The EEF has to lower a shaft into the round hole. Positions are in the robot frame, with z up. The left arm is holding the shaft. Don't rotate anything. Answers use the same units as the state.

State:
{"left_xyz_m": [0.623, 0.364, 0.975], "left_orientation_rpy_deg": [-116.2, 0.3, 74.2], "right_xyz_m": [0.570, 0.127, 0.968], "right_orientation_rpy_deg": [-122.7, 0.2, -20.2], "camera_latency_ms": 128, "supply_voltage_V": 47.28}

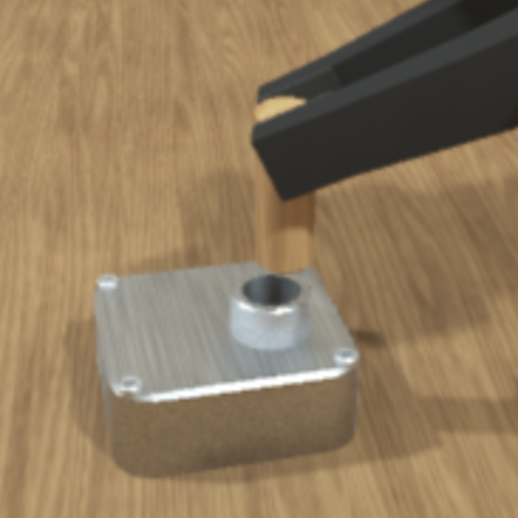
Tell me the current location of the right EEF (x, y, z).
[0.570, 0.127, 0.968]
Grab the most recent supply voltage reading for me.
47.28 V
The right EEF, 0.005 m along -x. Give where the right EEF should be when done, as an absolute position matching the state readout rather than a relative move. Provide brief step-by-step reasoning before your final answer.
Now at [0.570, 0.127, 0.968]
Move by [-0.005, 0.000, 0.000]
x: 0.570 - 0.005 = 0.565
y: 0.127 + 0.000 = 0.127
z: 0.968 + 0.000 = 0.968
Answer: [0.565, 0.127, 0.968]
